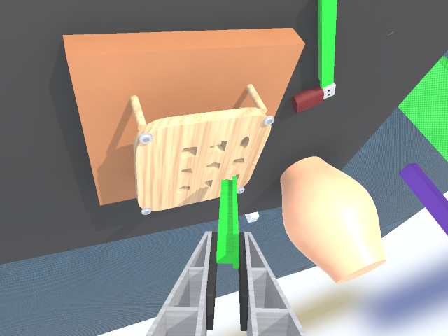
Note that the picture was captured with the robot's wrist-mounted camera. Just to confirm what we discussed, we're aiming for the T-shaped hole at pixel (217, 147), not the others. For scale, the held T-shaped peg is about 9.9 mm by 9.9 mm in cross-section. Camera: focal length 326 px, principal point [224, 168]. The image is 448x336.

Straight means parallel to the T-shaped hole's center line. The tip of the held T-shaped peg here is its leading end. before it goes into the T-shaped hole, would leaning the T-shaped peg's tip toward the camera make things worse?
no

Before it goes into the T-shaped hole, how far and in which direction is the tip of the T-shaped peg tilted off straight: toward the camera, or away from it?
39° away from the camera

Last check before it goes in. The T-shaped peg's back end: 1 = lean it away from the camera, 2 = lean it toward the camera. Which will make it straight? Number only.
1

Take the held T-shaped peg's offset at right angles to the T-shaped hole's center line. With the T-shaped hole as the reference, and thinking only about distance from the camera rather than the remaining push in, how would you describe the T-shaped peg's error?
Further from the camera than the target

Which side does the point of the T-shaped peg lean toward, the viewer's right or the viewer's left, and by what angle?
The viewer's right, 10°

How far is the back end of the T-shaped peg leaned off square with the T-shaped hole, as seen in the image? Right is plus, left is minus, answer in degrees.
-10°

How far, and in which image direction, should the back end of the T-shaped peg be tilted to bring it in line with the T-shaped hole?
10° to the right
